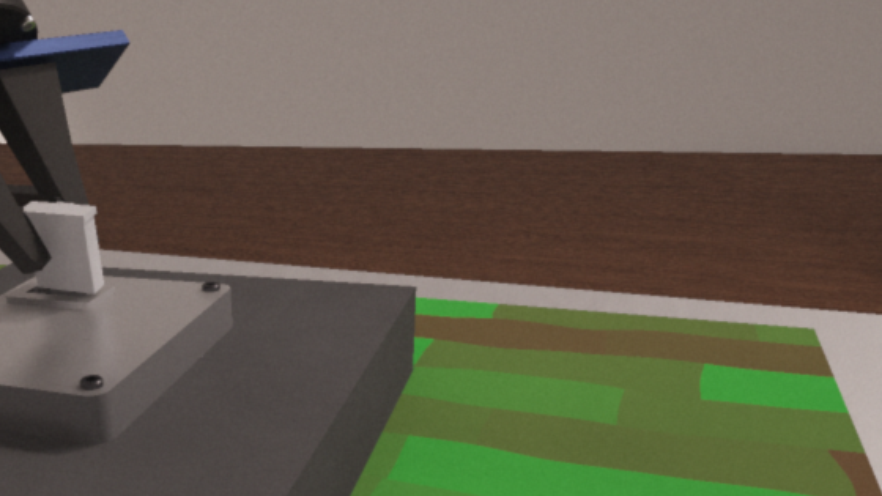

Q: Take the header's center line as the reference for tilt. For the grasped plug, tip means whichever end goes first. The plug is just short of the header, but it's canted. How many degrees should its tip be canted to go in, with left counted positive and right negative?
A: +2°
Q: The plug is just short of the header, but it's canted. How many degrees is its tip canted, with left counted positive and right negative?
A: -2°
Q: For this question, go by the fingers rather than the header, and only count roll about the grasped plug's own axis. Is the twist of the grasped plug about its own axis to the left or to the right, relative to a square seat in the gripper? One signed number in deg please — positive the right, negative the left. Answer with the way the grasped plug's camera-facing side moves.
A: +20
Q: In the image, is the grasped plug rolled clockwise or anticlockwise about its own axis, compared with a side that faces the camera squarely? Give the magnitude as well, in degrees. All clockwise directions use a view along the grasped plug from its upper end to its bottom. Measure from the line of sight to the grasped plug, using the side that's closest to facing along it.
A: 34 degrees clockwise
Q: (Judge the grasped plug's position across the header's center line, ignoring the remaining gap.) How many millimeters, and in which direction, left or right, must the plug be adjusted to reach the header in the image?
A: 3.6 mm, left
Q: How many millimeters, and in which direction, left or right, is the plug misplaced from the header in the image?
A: 3.6 mm, right
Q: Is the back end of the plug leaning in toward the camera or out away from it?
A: toward
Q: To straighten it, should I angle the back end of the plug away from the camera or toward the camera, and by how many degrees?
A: Away from the camera, 8 degrees
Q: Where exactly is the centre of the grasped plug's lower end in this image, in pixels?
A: (71, 286)
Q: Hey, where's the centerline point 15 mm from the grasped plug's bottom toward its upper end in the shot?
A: (62, 240)
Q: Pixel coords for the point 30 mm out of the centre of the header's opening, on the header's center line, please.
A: (45, 192)
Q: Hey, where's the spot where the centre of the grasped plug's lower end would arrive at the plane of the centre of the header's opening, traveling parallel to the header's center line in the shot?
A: (71, 291)
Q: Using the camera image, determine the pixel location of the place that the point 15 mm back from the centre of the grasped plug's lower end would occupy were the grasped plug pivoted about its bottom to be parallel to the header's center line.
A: (64, 237)
